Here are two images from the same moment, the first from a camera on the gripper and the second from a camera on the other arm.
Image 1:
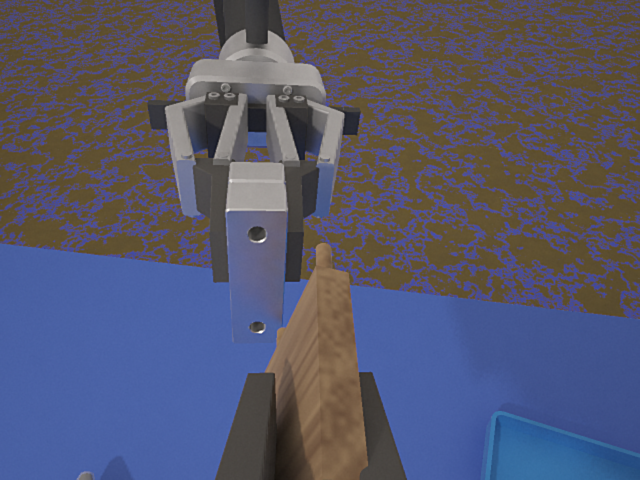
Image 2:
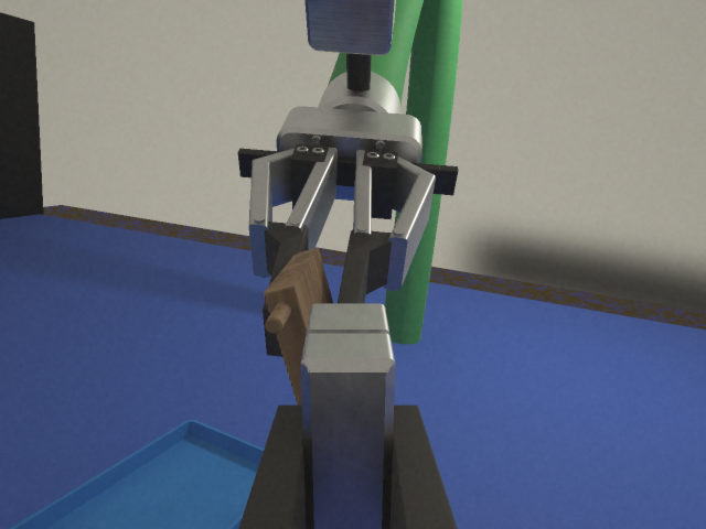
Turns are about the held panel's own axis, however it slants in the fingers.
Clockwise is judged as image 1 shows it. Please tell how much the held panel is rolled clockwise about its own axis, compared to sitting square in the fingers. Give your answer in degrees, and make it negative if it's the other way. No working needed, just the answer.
19
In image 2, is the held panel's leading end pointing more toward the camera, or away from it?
Toward
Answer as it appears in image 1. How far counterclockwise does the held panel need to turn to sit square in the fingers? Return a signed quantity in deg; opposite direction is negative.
19
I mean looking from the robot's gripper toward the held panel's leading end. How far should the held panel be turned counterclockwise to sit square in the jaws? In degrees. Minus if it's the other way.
19
